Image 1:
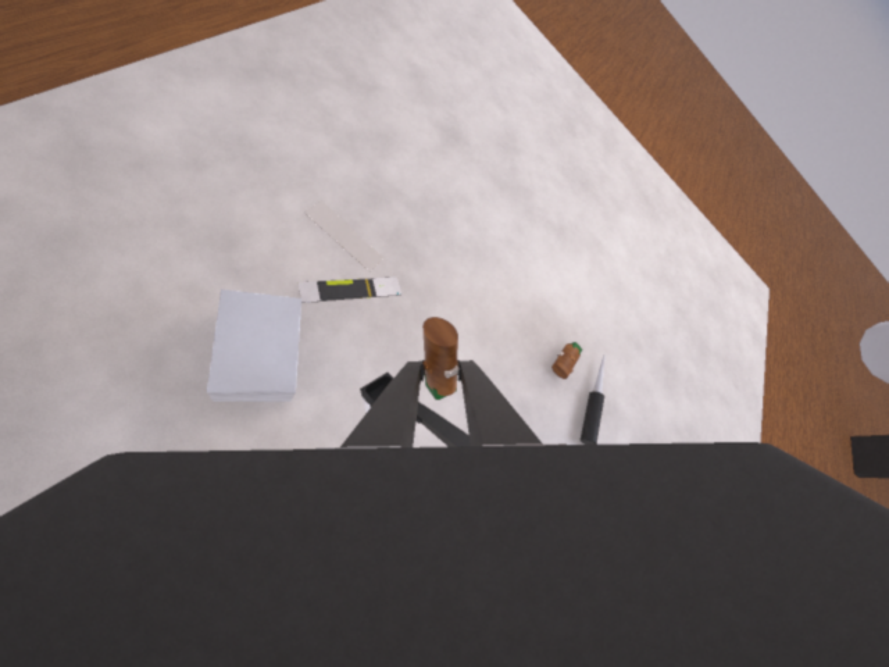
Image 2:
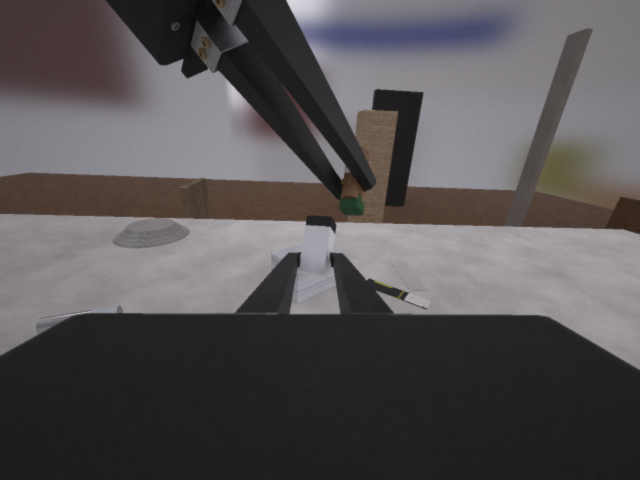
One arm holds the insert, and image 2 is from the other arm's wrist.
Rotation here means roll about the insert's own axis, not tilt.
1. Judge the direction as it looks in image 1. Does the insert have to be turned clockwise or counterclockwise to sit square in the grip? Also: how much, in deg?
30° clockwise
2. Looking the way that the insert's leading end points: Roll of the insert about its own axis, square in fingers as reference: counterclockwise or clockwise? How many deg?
30° counterclockwise
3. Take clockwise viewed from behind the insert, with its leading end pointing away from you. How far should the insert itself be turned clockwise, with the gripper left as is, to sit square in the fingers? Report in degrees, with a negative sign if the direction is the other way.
+30
